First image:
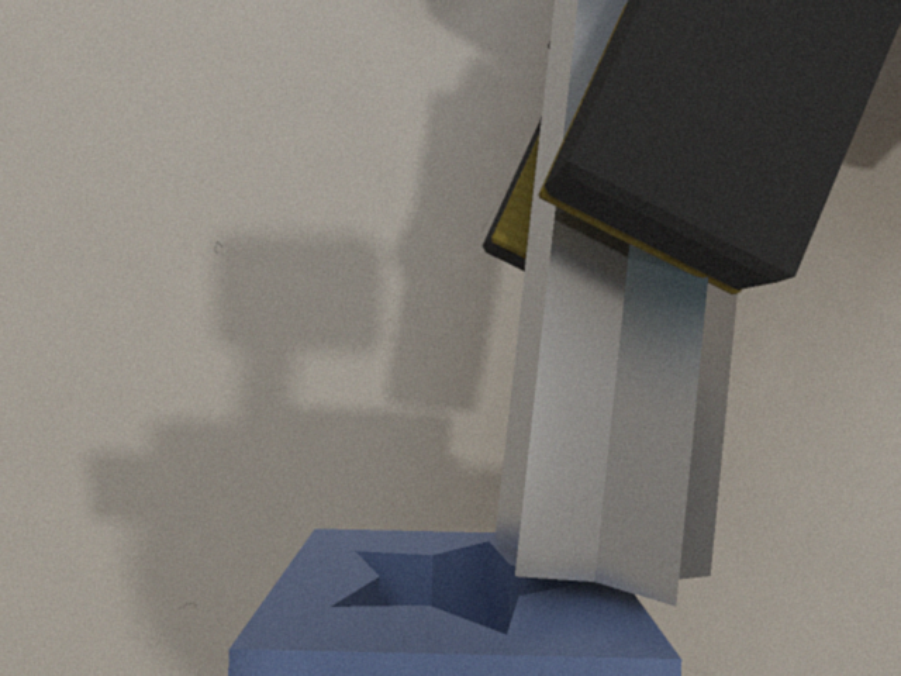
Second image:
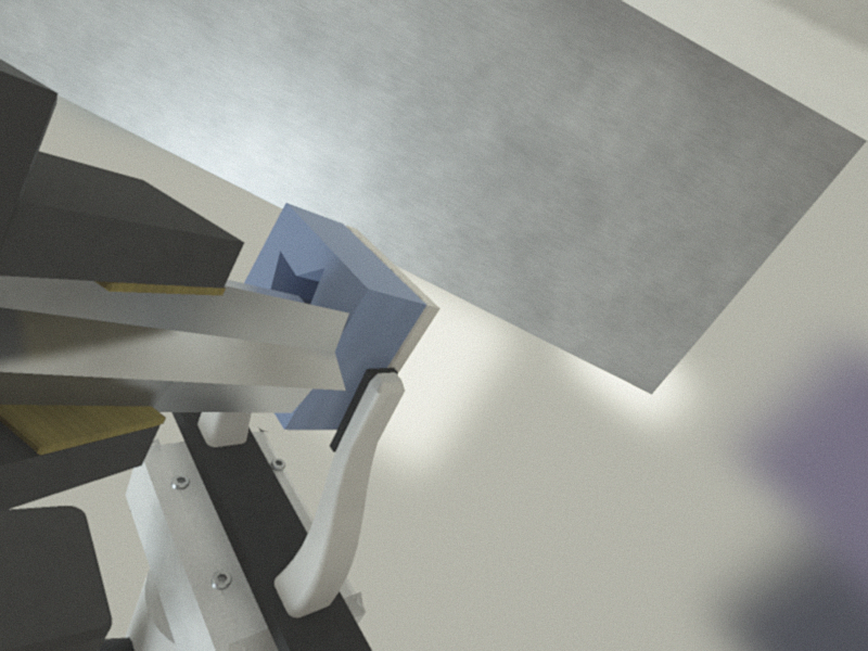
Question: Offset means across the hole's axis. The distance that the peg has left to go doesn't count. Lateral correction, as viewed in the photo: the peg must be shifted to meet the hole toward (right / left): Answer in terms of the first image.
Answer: Left
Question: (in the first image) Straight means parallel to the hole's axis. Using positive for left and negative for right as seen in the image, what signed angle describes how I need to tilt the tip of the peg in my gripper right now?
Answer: -5°
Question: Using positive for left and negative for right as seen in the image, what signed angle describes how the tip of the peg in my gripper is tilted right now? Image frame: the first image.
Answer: 5°
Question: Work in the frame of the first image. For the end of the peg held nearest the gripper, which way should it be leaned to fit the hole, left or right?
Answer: left
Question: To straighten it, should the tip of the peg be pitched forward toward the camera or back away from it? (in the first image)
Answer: The tip should be pitched back away from the camera.
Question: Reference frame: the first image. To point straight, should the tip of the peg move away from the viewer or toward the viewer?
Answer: away
